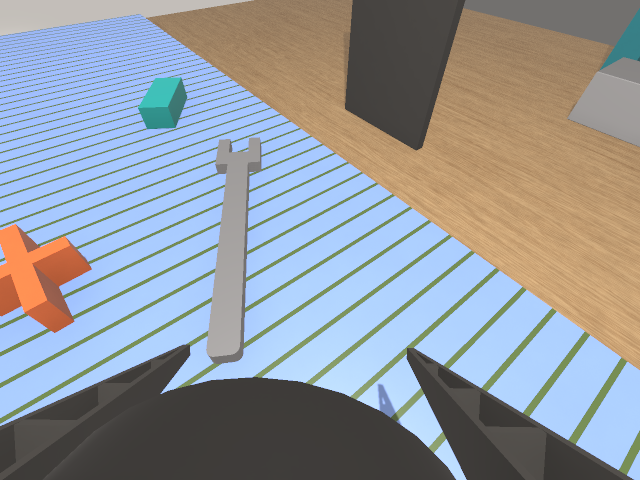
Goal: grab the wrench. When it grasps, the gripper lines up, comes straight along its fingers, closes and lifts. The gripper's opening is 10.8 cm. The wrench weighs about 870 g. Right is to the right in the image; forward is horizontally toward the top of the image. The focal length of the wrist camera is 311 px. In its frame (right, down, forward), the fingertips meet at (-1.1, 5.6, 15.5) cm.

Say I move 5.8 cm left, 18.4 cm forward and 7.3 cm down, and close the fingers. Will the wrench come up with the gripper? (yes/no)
yes
